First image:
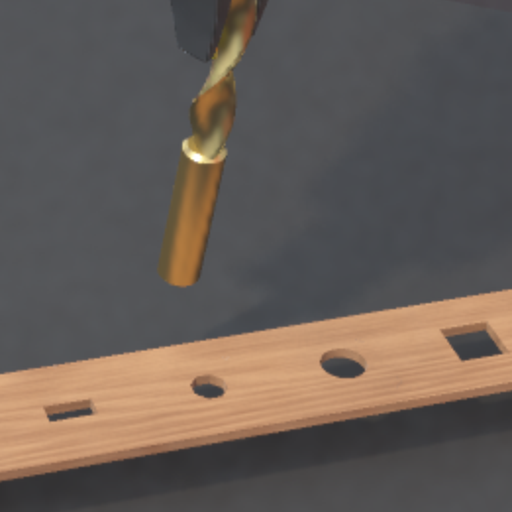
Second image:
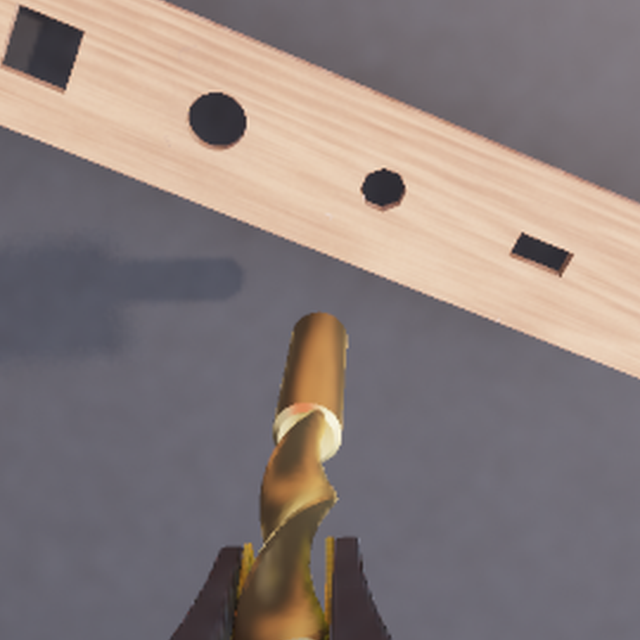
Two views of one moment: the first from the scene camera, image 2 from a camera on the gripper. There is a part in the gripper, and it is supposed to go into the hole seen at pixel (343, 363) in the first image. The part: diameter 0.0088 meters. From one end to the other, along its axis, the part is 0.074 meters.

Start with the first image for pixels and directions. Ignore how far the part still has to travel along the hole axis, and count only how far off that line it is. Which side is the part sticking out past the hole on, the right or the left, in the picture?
left

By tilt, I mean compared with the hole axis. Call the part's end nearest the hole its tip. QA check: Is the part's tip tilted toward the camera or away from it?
The tip is tilted 3° away from the camera.

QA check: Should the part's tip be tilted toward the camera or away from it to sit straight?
The tip should be tilted 3° toward the camera.

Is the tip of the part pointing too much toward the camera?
No

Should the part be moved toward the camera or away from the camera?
toward the camera

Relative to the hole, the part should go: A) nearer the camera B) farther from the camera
A

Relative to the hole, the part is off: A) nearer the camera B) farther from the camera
B

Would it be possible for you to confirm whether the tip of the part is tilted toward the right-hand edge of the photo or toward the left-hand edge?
It is tilted toward the left-hand edge.

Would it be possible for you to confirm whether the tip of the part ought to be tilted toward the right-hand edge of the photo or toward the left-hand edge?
It ought to be tilted toward the right-hand edge.
